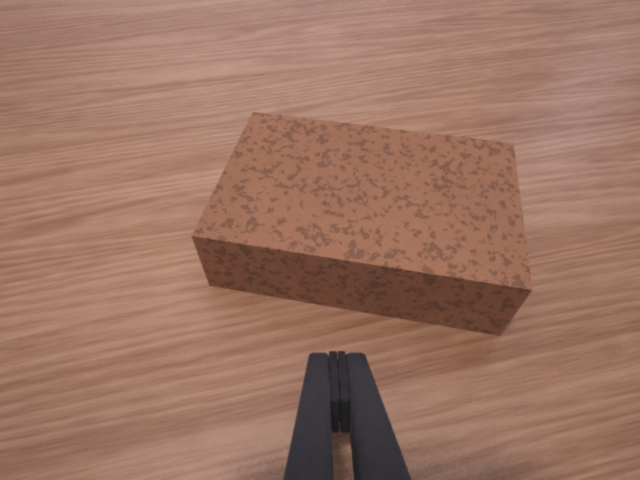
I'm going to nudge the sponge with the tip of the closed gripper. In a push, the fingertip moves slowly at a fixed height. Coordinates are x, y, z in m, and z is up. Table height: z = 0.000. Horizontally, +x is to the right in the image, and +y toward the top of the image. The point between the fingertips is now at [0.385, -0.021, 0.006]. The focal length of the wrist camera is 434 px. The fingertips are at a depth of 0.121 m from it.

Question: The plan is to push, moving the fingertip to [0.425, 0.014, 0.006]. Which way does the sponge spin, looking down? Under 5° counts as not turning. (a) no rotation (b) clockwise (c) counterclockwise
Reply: c
